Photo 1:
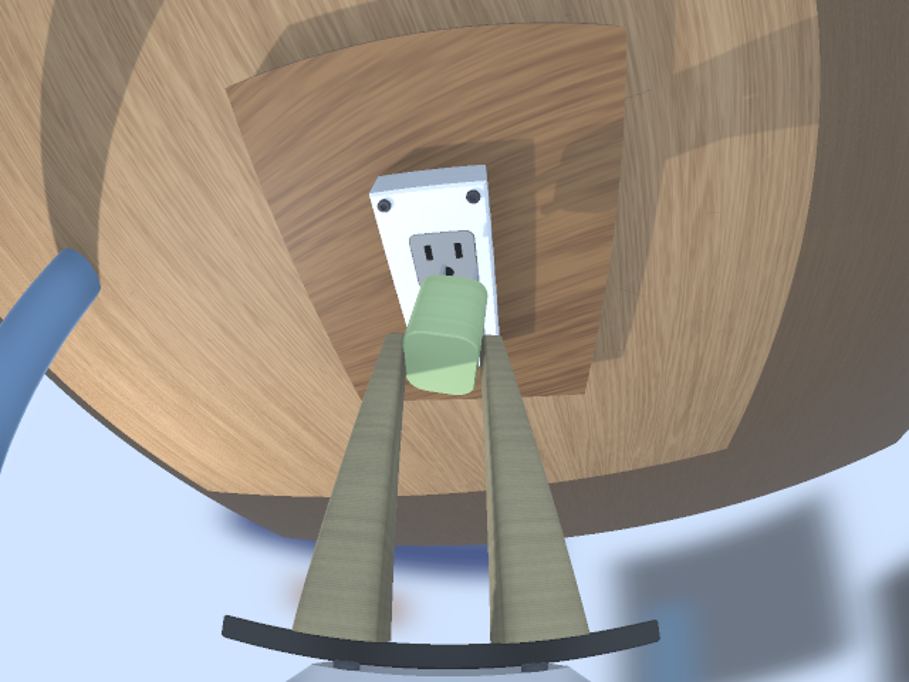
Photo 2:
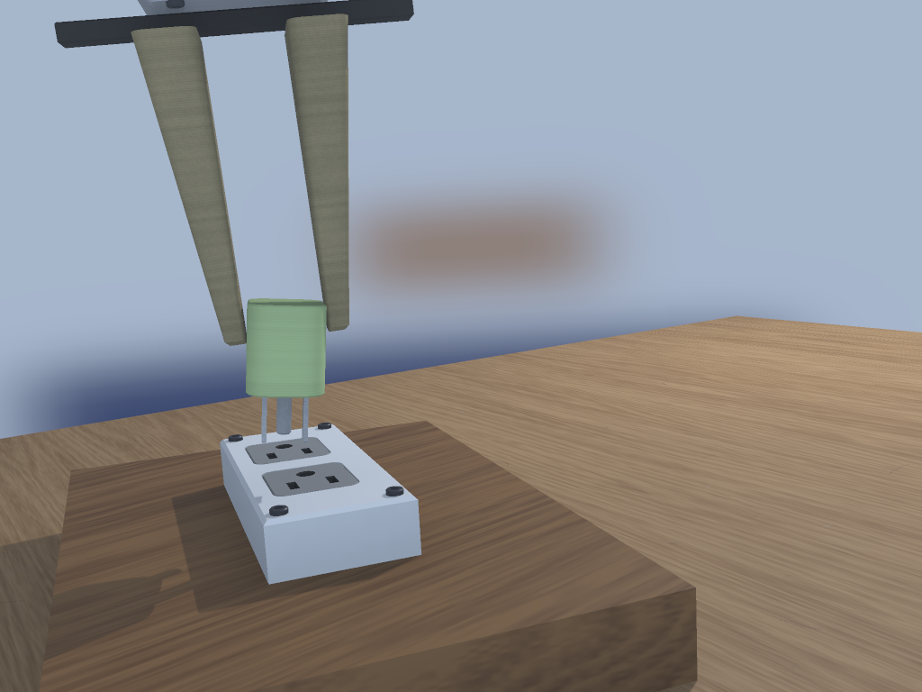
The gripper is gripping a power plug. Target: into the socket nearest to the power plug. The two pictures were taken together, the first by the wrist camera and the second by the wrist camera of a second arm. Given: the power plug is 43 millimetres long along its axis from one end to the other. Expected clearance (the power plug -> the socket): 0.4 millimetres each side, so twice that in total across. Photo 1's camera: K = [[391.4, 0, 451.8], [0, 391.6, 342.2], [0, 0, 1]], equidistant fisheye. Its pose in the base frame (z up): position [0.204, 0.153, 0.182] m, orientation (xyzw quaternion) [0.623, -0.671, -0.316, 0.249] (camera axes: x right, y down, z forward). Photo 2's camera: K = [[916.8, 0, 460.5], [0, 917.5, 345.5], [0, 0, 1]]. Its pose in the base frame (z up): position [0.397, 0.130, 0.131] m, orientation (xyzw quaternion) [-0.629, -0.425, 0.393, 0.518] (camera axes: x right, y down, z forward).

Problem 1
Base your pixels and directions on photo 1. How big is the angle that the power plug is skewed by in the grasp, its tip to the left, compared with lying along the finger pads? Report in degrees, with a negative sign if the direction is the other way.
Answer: -9.3
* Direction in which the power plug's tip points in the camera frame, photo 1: [0.16, -0.74, 0.65]
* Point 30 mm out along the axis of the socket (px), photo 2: (301, 388)
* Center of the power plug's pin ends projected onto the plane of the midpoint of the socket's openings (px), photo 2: (287, 481)
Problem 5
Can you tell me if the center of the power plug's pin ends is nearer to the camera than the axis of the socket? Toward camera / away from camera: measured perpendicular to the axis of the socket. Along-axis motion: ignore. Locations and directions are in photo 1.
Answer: Yes
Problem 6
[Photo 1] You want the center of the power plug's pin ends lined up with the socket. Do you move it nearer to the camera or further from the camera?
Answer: Further
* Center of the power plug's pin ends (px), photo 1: (459, 281)
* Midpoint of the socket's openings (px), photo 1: (445, 261)
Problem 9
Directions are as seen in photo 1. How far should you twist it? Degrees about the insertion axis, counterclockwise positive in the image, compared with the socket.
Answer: +9.0
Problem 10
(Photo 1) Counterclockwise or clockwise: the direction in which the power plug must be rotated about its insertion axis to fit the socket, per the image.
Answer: counterclockwise
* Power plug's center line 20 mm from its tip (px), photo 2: (285, 375)
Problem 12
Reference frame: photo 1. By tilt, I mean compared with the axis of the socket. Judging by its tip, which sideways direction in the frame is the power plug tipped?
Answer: Right
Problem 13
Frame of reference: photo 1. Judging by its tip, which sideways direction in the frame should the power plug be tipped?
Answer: Left
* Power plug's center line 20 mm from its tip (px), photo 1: (451, 316)
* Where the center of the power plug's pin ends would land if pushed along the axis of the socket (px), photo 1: (461, 260)
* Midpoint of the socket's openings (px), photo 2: (309, 478)
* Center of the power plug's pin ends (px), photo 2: (284, 437)
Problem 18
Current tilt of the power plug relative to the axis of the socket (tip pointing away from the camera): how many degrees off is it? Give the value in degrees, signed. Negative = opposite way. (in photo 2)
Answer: -1.4
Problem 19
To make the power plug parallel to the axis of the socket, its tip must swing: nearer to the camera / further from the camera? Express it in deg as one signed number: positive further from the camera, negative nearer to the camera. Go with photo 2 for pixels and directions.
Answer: 1.4
